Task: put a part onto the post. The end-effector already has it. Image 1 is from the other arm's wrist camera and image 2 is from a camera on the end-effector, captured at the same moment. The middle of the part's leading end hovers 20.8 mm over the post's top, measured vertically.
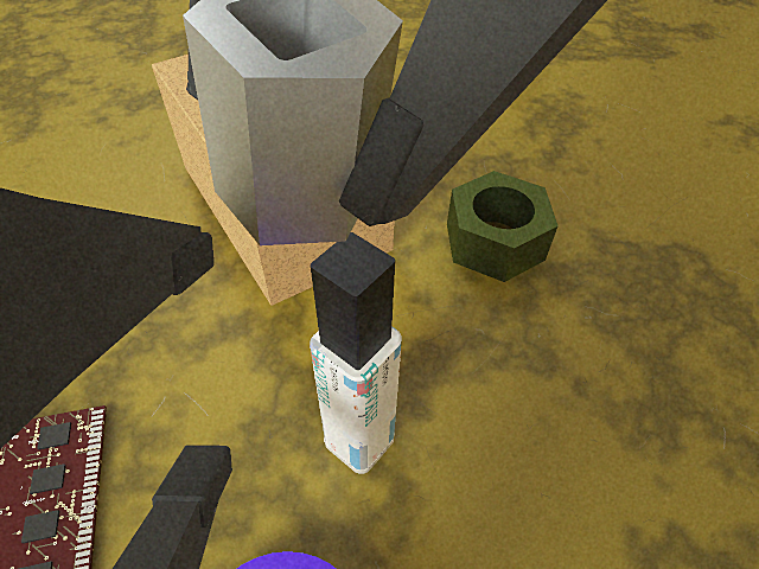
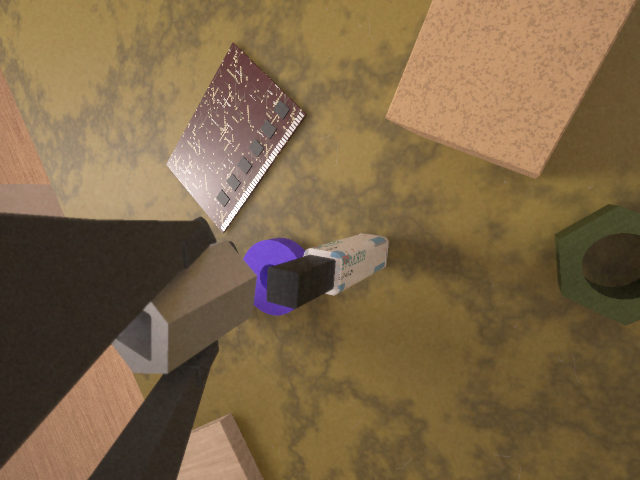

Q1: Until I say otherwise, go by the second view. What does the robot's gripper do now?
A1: Swing the part's tail end 7° toward the top of the picture and 4° nearer to the camera, pivoting on its leading end. Roll it 11° anticlockwise, as seen from its tail end. Move the part 8.2 mm toward the bottom of the picture and 3.8 mm nearer to the camera. Then push it straight on.
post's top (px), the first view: (352, 262)
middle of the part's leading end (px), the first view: (297, 190)
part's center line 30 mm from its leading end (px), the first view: (297, 23)
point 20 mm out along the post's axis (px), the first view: (349, 186)
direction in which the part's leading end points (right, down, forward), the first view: [-0.12, 0.55, 0.82]
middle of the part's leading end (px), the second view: (224, 281)
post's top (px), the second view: (282, 287)
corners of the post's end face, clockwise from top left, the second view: (267, 266), (299, 273), (296, 309), (266, 301)
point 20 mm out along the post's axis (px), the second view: (243, 303)
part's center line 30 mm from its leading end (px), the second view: (134, 326)
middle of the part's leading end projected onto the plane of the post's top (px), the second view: (265, 268)
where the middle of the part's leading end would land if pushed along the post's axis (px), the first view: (308, 269)
